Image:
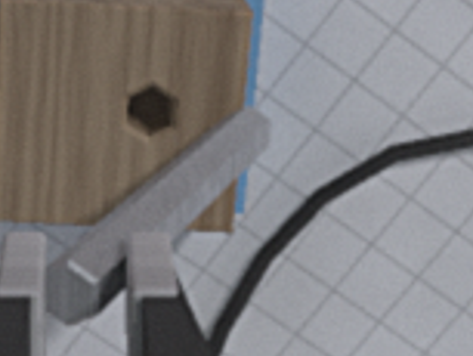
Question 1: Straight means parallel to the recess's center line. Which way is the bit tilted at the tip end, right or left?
Right
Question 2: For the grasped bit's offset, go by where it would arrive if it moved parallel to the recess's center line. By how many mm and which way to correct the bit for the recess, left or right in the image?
15.9 mm left
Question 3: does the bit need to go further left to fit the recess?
yes
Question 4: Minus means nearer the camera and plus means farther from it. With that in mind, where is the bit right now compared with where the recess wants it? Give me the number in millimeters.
+6.7 mm
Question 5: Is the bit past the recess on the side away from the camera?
Yes
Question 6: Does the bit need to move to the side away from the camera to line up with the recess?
No
